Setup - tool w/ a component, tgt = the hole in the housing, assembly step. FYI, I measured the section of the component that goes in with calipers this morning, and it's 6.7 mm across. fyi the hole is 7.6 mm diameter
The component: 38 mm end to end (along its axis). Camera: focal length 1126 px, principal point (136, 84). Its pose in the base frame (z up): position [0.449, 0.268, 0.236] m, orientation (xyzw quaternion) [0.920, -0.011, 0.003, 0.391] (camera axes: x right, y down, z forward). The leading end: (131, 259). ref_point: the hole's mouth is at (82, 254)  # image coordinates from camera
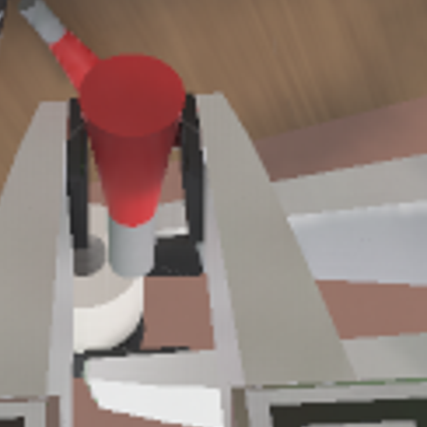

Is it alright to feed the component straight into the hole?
Not yet. Shift the component 7.1 mm left and 5.6 mm to the far side. Then slide it straight in.

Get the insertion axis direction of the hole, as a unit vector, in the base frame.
[0.00, -1.00, -0.09]

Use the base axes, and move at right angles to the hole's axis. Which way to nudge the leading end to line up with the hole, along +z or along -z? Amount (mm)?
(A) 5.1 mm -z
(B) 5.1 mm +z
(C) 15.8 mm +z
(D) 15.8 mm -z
A

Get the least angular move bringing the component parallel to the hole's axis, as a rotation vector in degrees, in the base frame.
[1, 0, 1]

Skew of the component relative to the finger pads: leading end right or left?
Left

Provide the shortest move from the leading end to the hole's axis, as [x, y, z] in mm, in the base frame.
[-7.5, 0.5, -5.1]
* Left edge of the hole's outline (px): (57, 256)
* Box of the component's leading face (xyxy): [108, 240, 154, 279]
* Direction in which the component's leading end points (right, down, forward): [-0.01, 0.64, 0.77]
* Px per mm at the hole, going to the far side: 5.7
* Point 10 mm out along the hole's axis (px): (79, 219)
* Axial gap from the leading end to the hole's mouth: 6.9 mm
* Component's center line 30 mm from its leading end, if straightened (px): (126, 138)
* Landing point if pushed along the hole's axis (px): (132, 282)
